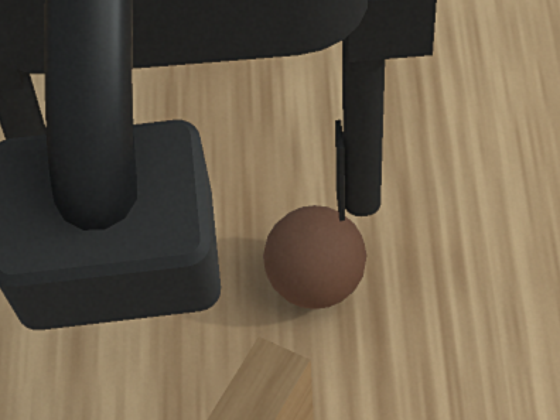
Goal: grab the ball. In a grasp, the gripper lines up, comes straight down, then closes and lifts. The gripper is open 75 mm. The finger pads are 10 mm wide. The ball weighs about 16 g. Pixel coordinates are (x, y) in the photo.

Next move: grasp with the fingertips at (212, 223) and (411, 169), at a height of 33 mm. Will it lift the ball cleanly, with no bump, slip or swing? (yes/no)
no
